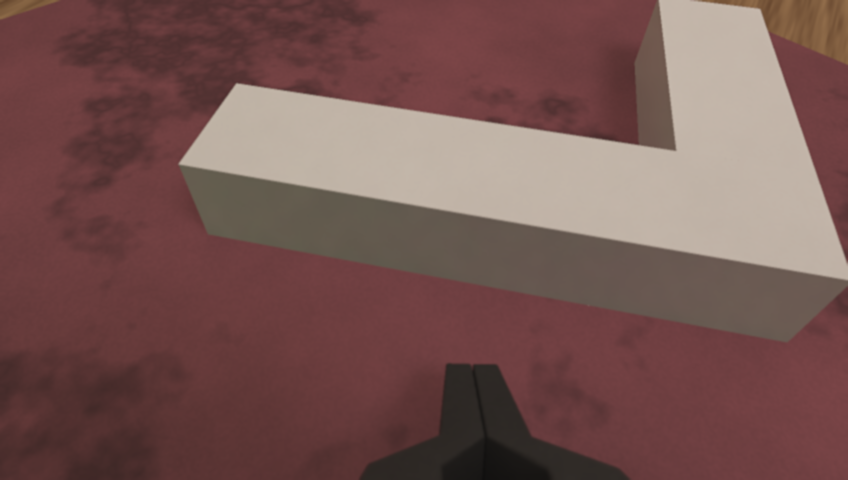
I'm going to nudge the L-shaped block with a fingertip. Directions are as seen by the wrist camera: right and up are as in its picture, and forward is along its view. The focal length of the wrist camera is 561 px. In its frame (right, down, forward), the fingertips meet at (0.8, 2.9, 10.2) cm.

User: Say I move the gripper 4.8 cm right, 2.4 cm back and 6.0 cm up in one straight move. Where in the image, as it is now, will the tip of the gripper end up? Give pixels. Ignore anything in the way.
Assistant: (831, 11)

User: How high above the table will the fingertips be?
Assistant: 6.5 cm

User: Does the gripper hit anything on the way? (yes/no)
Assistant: no
